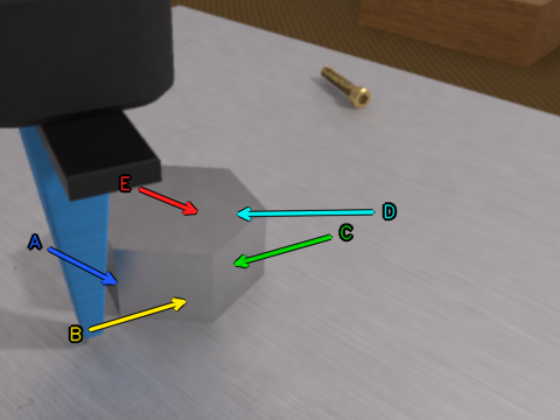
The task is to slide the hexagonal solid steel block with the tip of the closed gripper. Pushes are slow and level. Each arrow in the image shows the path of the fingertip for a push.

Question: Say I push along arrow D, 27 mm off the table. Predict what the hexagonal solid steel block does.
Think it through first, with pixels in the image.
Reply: The push goes from (372, 212) to (239, 214).
In the image, it goes mostly left.
The center of mass is at (178, 238). Projected to the push's height, it's at (177, 214).
The push's line passes through the center of mass.
Pushing left, through the center of mass, slides it with almost no turn.
Answer: It slides along with almost no turn.
